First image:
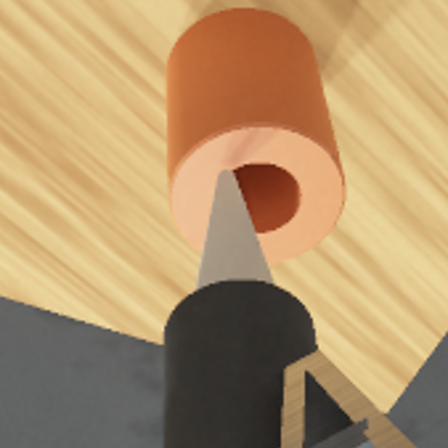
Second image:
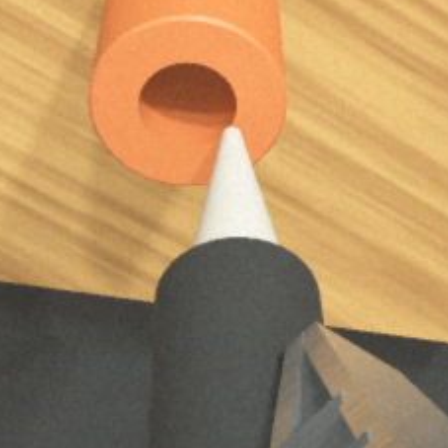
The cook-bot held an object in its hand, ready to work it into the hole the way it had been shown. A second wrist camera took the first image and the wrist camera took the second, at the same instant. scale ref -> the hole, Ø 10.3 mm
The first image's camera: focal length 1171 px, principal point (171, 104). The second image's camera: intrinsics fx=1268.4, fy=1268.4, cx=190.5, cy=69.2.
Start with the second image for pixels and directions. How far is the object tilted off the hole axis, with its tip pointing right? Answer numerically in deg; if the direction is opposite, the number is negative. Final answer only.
-1
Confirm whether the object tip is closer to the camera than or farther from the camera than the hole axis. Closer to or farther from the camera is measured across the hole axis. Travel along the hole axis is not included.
farther
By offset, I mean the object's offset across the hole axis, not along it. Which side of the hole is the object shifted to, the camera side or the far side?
The far side, 2.9 mm.
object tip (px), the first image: (226, 176)
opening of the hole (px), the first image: (257, 198)
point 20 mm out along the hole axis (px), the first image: (272, 316)
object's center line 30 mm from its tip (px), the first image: (241, 364)
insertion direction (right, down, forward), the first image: [-0.02, -0.53, 0.85]
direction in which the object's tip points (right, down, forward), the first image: [-0.01, -0.52, 0.85]
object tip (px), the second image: (231, 135)
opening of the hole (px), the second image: (187, 105)
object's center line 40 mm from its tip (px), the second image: (241, 418)
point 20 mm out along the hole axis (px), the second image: (182, 220)
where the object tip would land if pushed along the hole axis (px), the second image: (231, 129)
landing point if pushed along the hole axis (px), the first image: (225, 171)
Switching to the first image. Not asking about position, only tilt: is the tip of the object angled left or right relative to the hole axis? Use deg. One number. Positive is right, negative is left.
0
